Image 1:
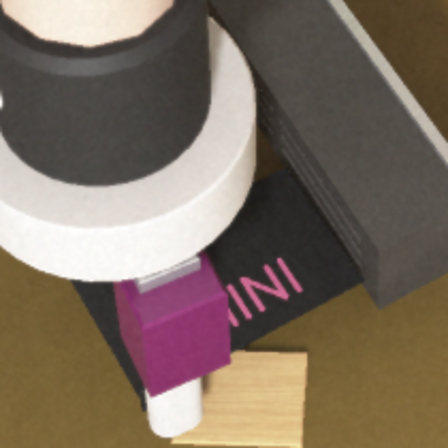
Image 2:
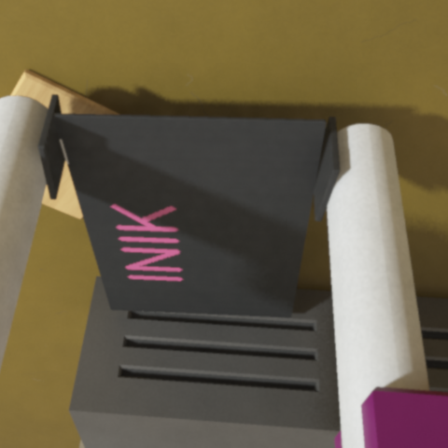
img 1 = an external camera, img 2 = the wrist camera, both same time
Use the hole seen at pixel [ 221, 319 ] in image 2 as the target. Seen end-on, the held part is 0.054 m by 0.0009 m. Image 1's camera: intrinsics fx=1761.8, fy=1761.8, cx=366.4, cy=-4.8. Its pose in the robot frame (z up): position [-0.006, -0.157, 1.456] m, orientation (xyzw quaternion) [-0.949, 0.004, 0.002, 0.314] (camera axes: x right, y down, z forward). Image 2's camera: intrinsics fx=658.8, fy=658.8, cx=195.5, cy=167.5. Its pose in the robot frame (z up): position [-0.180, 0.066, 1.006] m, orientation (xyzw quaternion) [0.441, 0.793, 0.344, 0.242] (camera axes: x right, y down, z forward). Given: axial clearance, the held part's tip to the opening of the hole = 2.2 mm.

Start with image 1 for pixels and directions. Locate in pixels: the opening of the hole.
(320, 205)
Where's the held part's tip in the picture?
(324, 223)
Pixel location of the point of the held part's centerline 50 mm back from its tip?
(198, 288)
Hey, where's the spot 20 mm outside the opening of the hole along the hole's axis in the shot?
(270, 231)
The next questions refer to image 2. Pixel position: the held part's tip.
(200, 312)
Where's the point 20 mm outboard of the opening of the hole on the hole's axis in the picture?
(222, 285)
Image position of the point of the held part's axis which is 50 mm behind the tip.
(194, 219)
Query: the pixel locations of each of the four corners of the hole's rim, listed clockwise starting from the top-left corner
(130, 309), (314, 322), (314, 329), (129, 316)
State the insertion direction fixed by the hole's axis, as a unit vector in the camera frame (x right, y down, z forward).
[0.01, 0.65, 0.76]
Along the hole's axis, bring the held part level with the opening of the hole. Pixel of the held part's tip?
(200, 316)
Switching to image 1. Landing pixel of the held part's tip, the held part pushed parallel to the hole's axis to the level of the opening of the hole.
(329, 220)
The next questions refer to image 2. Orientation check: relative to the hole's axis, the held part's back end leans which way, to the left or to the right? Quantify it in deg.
left, 1.2°
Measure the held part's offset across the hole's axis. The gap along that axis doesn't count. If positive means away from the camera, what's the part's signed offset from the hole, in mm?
+0.9 mm
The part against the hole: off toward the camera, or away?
away
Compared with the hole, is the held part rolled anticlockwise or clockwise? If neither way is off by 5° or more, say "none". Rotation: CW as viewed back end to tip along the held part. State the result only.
none
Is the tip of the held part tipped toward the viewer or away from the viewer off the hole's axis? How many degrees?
away, 2.2°
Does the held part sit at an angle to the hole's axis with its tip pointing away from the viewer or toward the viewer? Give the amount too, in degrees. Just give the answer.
away, 2.2°
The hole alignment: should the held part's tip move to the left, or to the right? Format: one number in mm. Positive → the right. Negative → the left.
6.4
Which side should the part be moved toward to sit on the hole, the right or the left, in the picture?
right
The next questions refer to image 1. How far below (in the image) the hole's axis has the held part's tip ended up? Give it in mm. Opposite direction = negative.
6.0
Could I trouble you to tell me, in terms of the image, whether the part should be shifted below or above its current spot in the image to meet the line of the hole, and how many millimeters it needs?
Above, 6.0 mm
